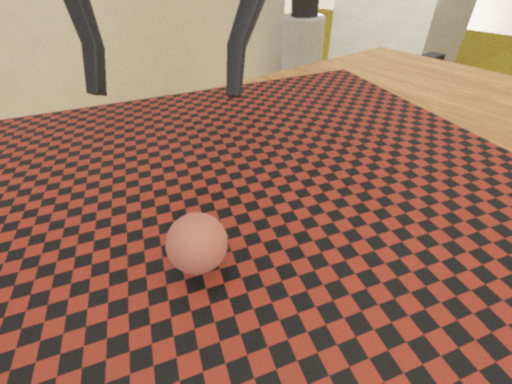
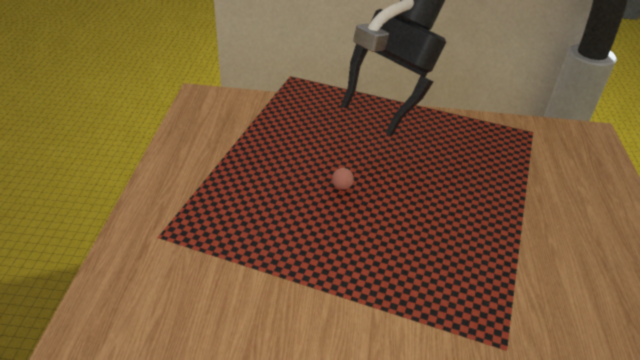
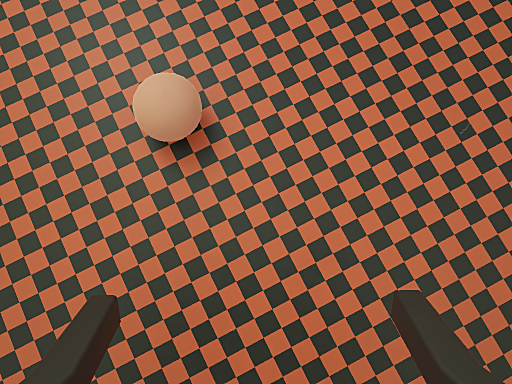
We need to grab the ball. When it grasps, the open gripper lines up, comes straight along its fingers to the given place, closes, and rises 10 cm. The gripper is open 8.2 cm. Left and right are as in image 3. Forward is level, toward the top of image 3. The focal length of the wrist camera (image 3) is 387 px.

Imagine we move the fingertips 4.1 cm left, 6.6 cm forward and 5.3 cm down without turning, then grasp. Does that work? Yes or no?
No

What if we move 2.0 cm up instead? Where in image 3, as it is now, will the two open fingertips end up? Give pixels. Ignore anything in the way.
(91, 319) and (420, 313)

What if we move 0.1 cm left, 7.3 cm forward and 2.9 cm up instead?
(94, 32) and (407, 28)

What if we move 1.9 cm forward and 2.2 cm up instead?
(94, 244) and (417, 238)
